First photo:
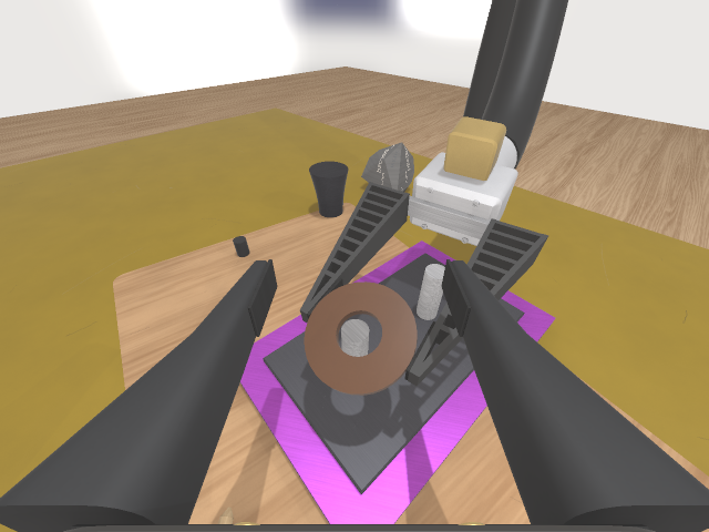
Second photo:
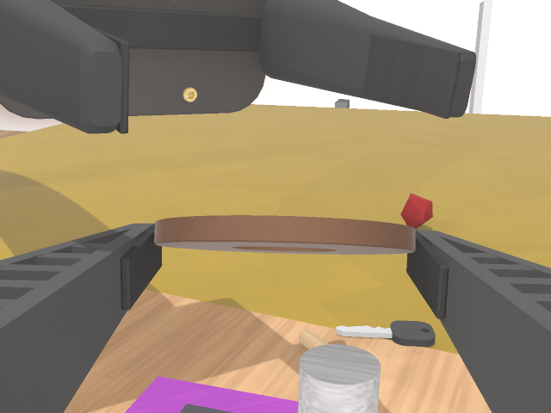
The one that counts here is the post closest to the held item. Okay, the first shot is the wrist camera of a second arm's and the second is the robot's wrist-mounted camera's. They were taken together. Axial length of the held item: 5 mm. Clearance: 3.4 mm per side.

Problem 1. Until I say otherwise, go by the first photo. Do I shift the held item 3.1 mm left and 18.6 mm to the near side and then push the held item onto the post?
Not yet. That move goes the wrong way. Swing the held item's rear end 11° right and 18° to the far side, pivoting on its lower end. Shift the held item 3.1 mm left and 18.6 mm to the far side. Then push it straight on.
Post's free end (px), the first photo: (355, 330)
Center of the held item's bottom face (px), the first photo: (360, 335)
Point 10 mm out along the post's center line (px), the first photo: (355, 319)
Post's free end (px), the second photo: (340, 363)
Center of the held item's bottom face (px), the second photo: (284, 249)
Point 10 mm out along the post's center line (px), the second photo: (342, 320)
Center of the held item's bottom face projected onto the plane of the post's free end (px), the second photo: (282, 331)
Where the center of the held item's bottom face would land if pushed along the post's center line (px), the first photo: (359, 357)

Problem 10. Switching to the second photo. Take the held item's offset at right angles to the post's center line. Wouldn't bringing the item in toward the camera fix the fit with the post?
Yes

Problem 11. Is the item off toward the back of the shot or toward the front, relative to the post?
Toward the back
